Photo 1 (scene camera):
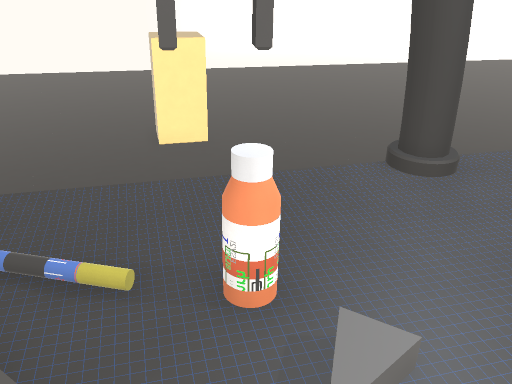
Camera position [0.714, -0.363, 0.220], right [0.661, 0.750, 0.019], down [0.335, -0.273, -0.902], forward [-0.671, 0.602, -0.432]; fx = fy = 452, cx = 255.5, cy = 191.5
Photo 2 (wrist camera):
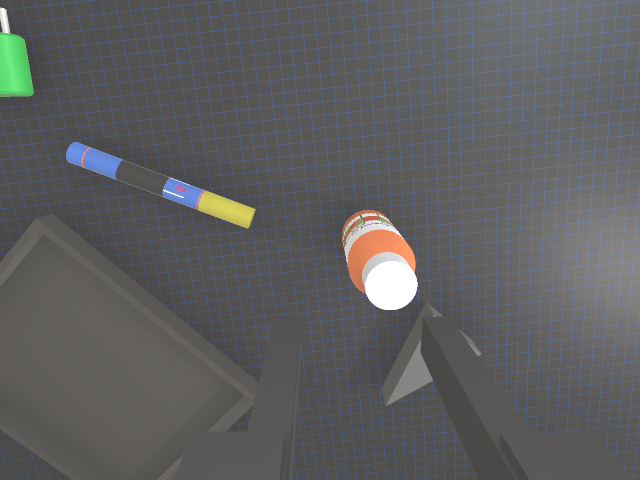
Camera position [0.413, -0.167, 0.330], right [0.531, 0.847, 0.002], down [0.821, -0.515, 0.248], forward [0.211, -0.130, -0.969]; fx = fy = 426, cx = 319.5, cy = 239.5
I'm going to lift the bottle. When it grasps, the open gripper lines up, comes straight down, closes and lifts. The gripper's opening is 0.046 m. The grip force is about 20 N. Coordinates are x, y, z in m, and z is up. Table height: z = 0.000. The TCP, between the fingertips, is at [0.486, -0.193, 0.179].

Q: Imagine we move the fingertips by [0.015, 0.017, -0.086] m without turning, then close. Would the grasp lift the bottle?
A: Yes.

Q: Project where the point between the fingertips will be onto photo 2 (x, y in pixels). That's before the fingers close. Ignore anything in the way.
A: [384, 270]

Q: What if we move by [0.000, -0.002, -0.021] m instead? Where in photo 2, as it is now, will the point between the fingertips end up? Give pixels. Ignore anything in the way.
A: [351, 312]

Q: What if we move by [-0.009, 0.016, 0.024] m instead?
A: [397, 319]

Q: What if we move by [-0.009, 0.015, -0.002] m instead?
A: [383, 292]

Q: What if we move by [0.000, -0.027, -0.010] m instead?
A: [302, 352]
